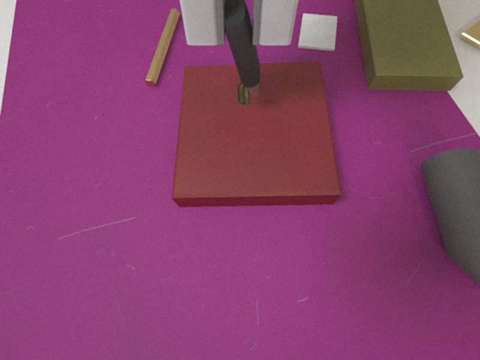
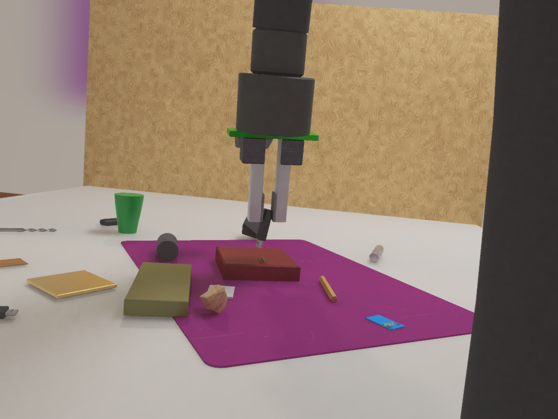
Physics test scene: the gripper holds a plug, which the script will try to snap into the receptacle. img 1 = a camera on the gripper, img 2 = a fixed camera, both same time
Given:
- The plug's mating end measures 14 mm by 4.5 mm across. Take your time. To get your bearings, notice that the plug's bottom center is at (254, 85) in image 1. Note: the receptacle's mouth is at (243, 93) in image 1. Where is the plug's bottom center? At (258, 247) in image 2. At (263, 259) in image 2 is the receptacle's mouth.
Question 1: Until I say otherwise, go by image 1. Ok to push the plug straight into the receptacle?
Not yet. Swing the plug's back end 10.2° right and 2.9° farther from the camera, pivoting on its bottom. Shift the plug 5.6 mm left and 5.5 mm farther from the camera. Then guide it straight in.
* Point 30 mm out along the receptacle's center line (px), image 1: (241, 48)
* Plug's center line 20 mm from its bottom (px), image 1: (246, 55)
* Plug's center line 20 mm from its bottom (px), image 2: (263, 229)
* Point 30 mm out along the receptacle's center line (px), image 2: (266, 232)
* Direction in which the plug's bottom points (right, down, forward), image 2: [-0.25, 0.97, 0.04]
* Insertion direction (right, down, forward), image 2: [-0.09, 0.99, 0.13]
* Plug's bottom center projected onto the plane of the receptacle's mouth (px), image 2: (257, 258)
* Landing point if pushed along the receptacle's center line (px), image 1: (253, 100)
